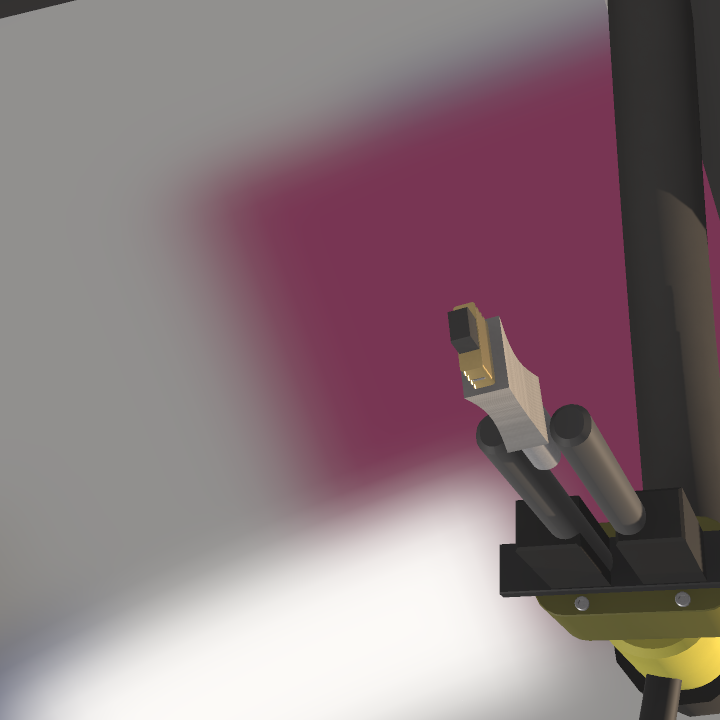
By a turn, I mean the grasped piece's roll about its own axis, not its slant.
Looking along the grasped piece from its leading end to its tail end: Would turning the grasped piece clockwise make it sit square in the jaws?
Yes

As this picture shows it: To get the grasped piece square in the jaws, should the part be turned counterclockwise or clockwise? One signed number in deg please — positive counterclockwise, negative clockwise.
-7
